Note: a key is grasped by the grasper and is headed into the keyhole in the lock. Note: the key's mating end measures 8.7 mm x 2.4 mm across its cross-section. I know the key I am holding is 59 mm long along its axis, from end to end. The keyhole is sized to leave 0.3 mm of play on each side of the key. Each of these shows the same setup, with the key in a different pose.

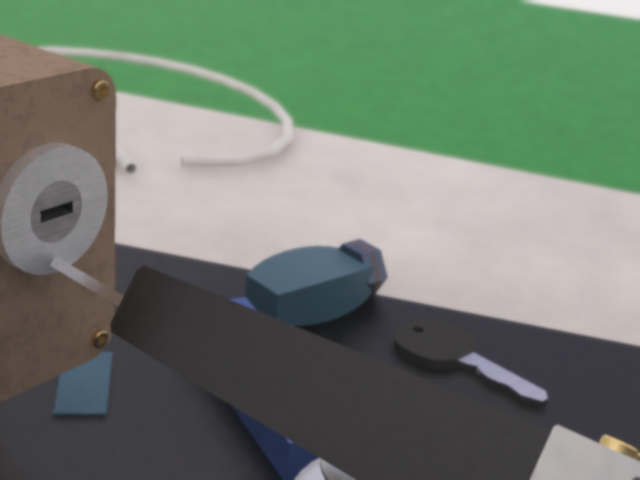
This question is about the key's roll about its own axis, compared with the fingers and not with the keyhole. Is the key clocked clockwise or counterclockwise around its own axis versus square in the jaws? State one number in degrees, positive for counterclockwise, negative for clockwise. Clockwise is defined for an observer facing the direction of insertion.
-5
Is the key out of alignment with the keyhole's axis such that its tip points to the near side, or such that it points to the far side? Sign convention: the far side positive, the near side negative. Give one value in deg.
3
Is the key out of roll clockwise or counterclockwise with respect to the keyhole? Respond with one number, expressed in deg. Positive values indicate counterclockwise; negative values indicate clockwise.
-41
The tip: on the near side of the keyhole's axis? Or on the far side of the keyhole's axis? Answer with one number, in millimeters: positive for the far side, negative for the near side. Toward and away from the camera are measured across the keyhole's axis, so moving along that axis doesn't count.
7
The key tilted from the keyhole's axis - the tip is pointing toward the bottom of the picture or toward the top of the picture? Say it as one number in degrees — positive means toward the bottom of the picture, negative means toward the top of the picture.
-3
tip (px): [57, 263]
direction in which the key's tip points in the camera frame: [-0.73, -0.34, 0.59]

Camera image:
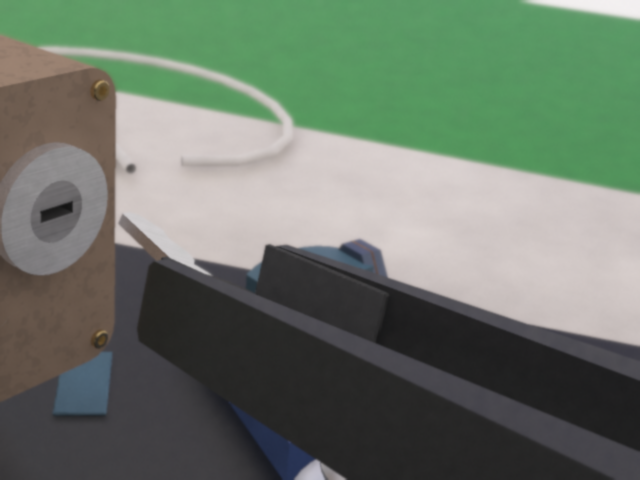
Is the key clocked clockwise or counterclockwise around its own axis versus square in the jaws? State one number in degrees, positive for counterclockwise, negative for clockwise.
-12
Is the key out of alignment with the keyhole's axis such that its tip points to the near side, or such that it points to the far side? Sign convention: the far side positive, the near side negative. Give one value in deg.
18
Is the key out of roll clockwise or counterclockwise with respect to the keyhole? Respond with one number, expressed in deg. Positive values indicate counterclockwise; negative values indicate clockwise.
-25
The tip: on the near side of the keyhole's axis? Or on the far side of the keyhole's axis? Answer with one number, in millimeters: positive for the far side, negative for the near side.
-5
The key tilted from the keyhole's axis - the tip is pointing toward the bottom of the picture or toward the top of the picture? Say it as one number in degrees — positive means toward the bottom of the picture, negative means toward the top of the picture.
-10
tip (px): [132, 218]
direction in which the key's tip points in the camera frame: [-0.52, -0.38, 0.77]

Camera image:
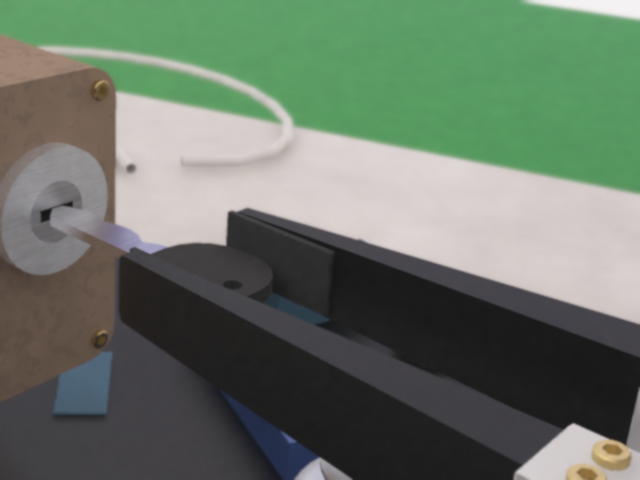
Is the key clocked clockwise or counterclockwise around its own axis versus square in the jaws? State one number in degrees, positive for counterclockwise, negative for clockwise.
0
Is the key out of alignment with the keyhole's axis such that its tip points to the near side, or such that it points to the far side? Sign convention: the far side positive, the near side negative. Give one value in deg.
0
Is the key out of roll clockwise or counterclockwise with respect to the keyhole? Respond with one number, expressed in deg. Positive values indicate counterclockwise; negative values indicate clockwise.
0
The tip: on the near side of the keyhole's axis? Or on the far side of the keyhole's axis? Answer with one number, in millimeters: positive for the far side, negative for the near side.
0
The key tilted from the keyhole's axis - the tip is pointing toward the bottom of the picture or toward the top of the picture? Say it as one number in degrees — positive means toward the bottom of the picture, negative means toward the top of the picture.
0
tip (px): [57, 212]
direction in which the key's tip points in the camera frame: [-0.78, -0.31, 0.54]

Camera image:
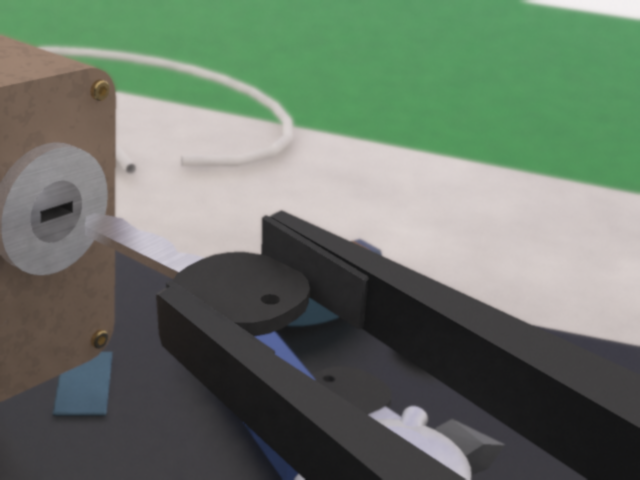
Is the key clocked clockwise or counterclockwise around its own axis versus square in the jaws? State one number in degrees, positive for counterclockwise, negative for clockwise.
-10
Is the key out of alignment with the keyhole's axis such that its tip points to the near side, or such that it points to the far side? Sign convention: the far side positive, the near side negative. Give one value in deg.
-1
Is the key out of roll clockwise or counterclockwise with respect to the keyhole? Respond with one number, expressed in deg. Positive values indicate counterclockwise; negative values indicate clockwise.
4
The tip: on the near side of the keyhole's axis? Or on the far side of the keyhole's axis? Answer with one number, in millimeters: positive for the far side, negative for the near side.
5
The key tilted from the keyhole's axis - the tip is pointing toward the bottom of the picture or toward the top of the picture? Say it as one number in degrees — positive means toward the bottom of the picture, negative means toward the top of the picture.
-1
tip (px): [90, 219]
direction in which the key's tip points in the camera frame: [-0.78, -0.34, 0.52]

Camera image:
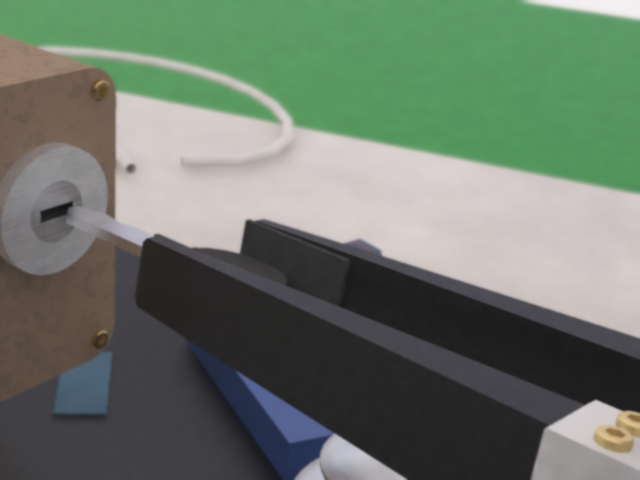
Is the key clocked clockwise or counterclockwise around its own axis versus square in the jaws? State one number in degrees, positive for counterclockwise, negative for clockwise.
0
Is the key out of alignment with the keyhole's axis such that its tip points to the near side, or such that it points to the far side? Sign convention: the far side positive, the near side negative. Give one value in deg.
0
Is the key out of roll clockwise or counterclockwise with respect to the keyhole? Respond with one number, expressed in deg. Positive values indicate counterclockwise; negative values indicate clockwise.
-10
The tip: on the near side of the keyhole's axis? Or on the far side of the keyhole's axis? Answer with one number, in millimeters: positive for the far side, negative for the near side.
4
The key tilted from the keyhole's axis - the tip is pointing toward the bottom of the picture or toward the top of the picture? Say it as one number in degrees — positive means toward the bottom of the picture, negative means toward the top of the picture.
0
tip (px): [72, 211]
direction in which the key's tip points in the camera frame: [-0.78, -0.31, 0.54]

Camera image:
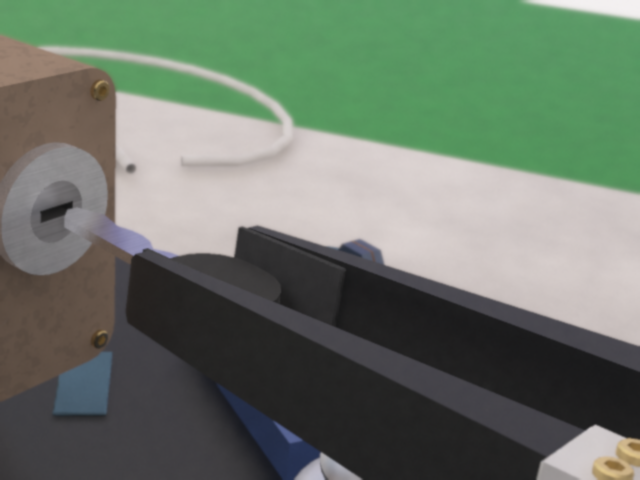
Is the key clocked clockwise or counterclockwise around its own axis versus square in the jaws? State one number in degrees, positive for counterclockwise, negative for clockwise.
5
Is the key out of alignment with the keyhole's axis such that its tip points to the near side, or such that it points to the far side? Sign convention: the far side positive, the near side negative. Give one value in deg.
2
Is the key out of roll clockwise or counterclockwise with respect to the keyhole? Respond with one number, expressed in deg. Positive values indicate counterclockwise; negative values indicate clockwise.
-2
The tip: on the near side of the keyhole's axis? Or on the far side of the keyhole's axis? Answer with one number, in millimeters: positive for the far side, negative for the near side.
2
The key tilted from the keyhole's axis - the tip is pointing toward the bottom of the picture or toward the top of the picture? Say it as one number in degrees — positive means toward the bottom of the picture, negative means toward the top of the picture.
-3
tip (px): [72, 213]
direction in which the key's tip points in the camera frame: [-0.74, -0.35, 0.57]

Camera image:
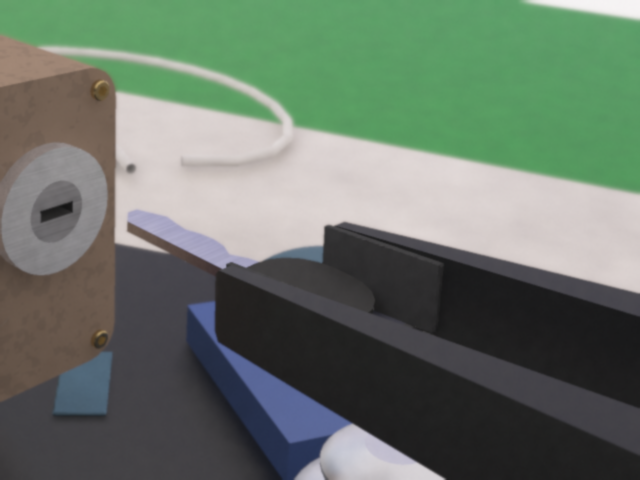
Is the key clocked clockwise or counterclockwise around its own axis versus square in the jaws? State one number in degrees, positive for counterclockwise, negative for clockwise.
0
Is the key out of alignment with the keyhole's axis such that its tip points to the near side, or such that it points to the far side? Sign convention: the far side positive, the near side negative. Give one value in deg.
-4
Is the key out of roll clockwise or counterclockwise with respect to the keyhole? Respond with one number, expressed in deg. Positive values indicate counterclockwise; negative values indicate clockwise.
-1
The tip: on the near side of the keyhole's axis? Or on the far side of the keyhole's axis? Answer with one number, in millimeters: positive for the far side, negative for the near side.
-4
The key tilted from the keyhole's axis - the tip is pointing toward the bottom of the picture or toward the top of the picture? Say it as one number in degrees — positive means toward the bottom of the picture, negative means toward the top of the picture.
-2
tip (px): [131, 215]
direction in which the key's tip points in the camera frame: [-0.79, -0.36, 0.49]

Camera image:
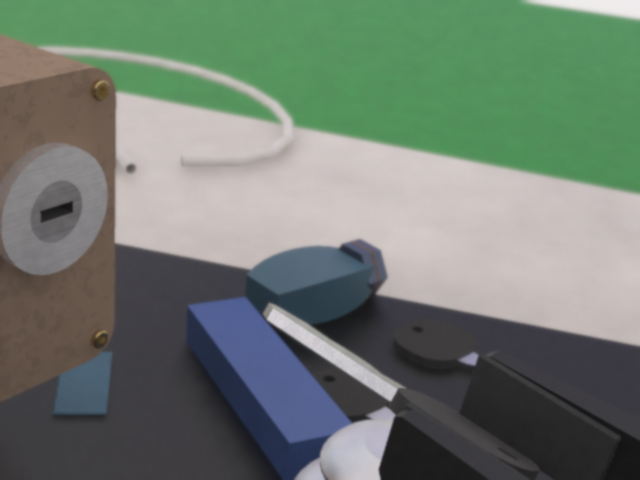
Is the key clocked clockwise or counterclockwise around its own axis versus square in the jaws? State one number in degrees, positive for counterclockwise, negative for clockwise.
-31
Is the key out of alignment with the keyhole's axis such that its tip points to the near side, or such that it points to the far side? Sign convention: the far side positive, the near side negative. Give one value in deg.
-5
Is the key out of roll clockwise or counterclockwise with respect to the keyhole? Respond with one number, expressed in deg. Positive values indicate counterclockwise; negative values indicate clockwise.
-31
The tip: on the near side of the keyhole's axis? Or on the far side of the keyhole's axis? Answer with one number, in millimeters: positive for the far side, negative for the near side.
-4
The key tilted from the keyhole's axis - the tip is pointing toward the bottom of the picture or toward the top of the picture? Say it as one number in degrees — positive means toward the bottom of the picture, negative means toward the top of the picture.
-7
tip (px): [269, 309]
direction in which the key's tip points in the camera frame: [-0.76, -0.45, 0.48]
